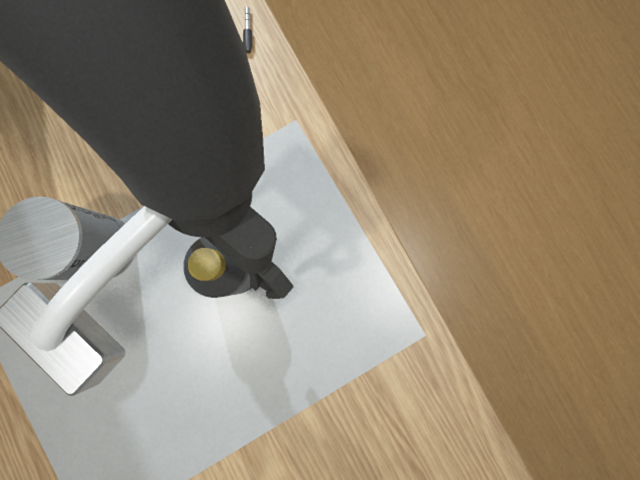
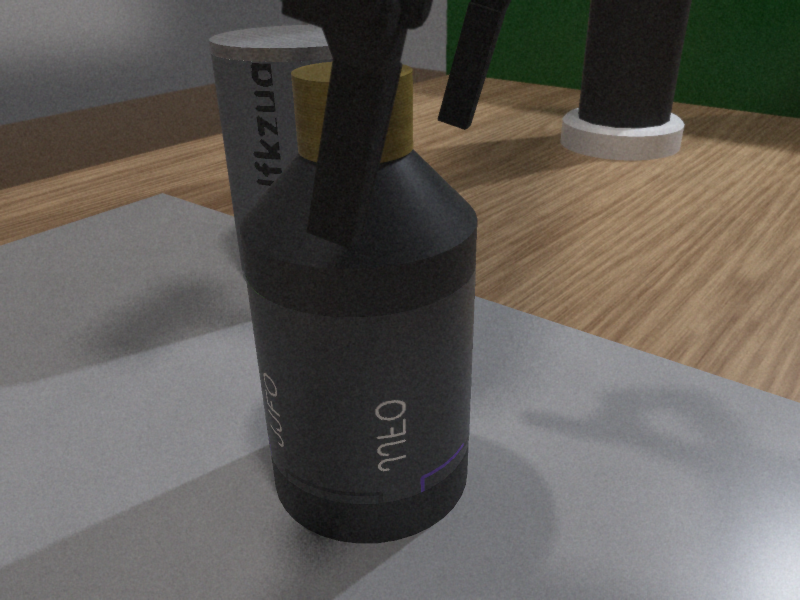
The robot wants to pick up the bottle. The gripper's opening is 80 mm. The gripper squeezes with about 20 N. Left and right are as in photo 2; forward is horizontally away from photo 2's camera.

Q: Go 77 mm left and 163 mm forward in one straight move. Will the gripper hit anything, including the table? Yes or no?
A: Yes
